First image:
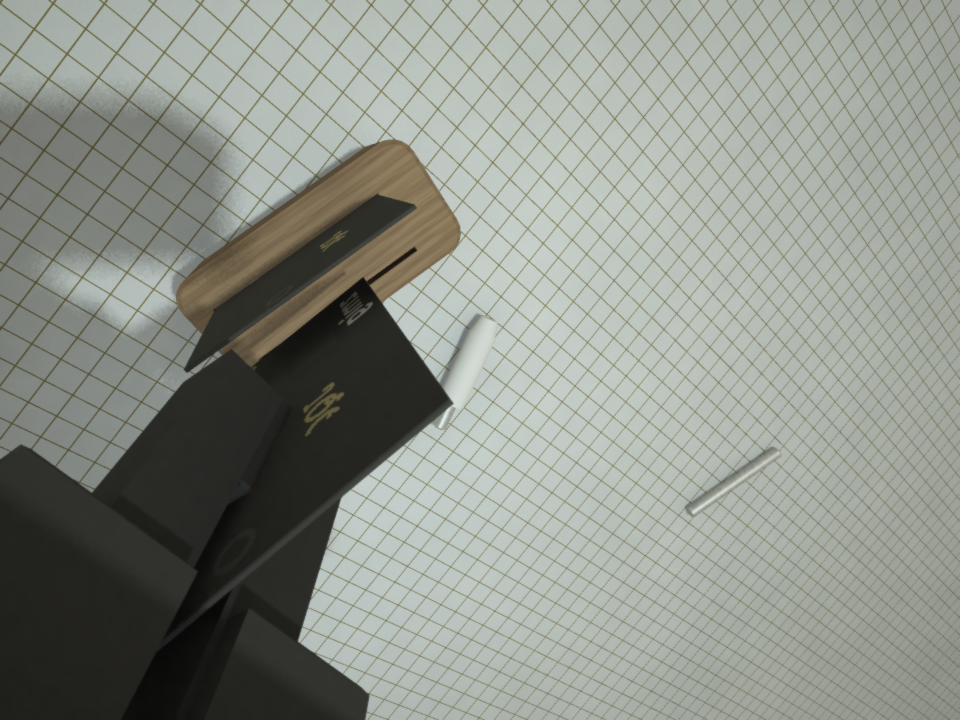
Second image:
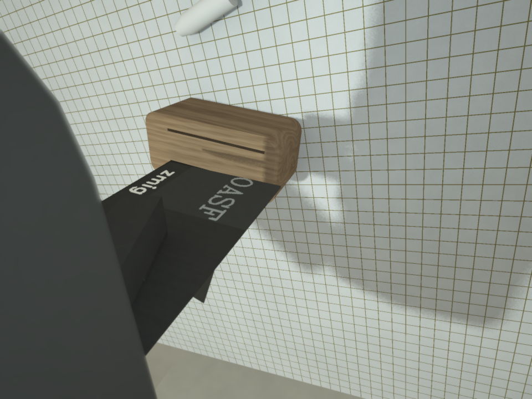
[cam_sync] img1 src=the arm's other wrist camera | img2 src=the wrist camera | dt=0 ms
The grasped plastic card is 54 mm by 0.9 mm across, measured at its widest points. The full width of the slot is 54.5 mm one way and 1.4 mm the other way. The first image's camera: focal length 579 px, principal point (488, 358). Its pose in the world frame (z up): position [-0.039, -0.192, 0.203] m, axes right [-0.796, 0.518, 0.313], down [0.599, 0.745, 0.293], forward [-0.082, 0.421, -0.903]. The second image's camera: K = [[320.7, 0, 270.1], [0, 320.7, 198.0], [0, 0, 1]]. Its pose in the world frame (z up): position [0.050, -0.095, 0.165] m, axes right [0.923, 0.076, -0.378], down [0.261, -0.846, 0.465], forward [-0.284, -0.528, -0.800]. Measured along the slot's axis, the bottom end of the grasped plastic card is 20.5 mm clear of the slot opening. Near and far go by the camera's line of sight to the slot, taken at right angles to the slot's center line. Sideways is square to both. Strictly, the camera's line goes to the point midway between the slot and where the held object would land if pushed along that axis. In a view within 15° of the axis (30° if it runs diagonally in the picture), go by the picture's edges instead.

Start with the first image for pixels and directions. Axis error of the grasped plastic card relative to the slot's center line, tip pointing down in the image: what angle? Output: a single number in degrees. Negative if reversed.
0
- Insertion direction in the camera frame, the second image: [0.38, -0.47, 0.80]
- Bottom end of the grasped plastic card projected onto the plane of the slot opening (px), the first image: (280, 326)

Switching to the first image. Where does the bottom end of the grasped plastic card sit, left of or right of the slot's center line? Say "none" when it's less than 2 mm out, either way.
Left

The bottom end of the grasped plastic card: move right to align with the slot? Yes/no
Yes
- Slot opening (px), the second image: (213, 140)

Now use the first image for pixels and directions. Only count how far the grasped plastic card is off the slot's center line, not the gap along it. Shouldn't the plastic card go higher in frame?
Yes
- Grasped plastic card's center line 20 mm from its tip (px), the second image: (196, 194)
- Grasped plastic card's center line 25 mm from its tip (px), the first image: (277, 379)
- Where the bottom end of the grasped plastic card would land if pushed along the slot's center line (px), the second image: (243, 156)
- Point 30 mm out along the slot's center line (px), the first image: (349, 330)
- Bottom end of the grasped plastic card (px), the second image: (222, 173)
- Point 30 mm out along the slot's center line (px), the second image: (176, 163)

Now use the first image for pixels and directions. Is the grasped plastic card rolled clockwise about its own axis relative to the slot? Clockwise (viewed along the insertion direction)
No

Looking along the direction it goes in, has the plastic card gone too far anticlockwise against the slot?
Yes
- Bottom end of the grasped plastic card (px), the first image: (279, 346)
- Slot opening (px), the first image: (339, 304)
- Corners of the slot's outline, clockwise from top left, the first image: (261, 357), (412, 248), (415, 252), (264, 361)
